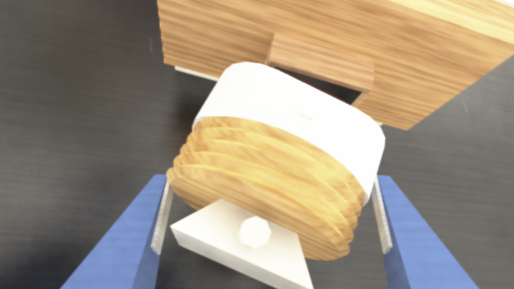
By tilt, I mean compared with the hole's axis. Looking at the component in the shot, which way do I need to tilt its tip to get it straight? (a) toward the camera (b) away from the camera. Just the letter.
a

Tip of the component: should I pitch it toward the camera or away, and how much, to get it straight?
Toward, 3°

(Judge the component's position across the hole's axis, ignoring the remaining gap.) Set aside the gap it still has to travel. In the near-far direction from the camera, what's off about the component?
It's too near the camera.

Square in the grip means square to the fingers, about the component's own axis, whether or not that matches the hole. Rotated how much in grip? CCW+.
-12°

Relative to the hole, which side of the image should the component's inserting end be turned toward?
Left

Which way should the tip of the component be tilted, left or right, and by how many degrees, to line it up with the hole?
Left, 13 degrees

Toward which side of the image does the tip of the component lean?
Right
